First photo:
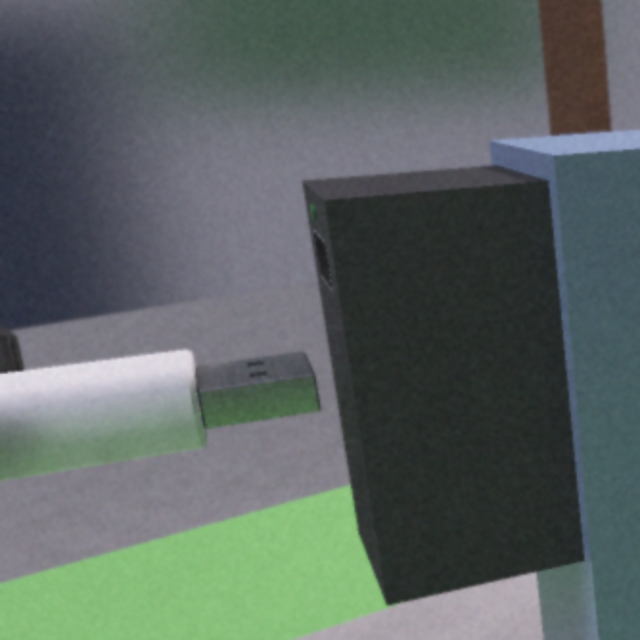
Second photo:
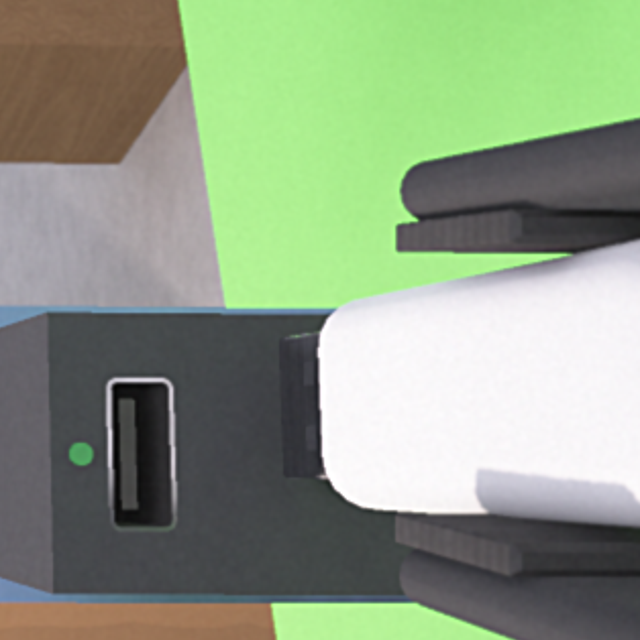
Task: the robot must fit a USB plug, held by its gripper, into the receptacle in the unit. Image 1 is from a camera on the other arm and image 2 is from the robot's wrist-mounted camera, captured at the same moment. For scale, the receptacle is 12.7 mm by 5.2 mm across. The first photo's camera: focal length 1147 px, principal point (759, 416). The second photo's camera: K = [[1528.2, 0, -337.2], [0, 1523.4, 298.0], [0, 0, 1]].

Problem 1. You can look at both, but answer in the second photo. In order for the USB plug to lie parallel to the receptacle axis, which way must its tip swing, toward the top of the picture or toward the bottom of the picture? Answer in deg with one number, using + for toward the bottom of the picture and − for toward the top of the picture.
0
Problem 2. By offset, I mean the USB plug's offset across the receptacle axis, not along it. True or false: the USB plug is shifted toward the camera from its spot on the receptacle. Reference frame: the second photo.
False
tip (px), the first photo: (313, 380)
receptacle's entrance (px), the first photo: (322, 259)
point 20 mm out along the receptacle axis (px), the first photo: (130, 279)
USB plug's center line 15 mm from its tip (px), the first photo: (169, 401)
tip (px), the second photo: (305, 407)
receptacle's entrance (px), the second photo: (141, 454)
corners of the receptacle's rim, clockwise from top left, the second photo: (110, 381), (168, 382), (172, 527), (113, 527)
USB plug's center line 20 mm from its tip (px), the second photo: (429, 399)
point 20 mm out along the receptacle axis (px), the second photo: (233, 453)
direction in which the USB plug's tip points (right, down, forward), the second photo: [-0.03, 0.10, 0.99]
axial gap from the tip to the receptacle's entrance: 3.5 mm
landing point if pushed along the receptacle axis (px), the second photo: (287, 409)
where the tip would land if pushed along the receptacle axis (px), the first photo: (344, 375)
